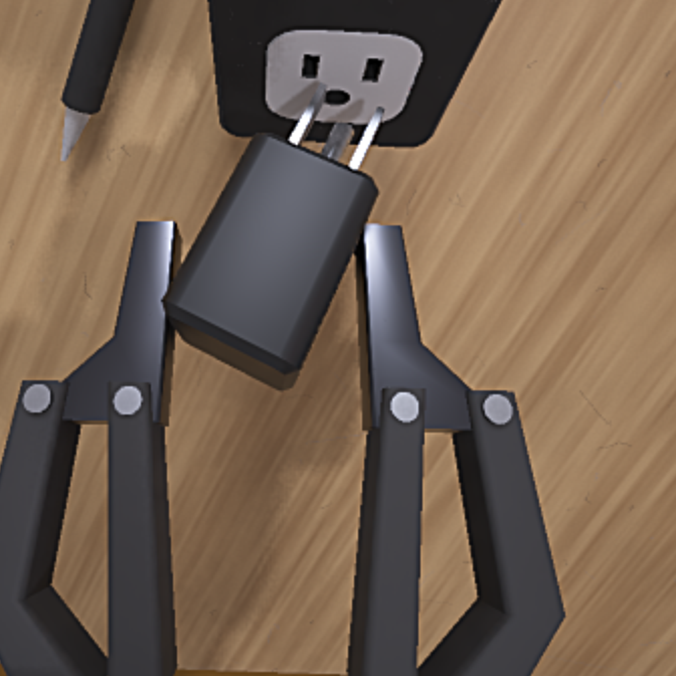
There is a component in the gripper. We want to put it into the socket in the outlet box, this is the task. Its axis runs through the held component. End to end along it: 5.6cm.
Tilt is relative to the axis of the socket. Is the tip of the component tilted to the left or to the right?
The tip is tilted to the right.

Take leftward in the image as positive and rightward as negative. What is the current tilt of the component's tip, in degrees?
-22.3°

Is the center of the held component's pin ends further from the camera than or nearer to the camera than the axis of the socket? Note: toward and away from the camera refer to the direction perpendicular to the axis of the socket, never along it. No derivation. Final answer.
further

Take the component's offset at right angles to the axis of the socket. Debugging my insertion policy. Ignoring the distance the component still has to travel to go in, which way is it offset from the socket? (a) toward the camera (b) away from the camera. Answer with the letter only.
b

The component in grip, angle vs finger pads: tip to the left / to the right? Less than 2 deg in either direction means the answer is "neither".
right

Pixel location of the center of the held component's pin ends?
(348, 114)

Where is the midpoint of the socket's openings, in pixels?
(338, 82)

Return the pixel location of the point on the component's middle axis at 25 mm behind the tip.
(299, 212)

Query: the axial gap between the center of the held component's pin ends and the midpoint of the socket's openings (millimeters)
4.9

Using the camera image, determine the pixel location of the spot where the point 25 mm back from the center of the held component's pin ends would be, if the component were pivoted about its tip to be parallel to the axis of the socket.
(347, 222)

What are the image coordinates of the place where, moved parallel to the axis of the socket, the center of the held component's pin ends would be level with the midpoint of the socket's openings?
(348, 95)
